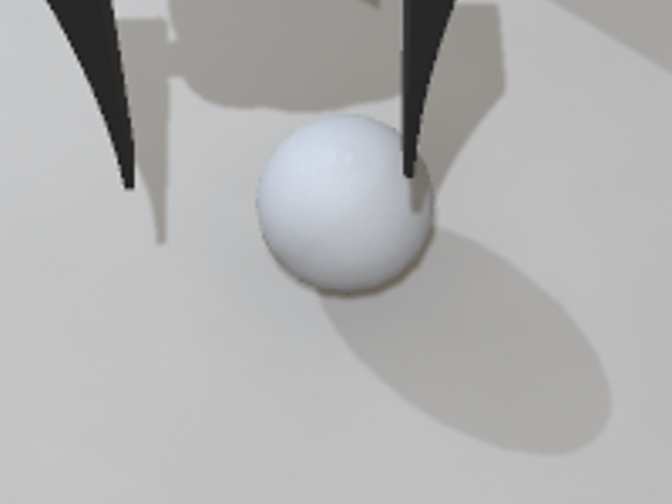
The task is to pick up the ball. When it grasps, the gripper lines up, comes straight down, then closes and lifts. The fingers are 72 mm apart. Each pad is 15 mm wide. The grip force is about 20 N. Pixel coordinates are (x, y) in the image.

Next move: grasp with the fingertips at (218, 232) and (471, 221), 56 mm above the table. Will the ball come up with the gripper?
No
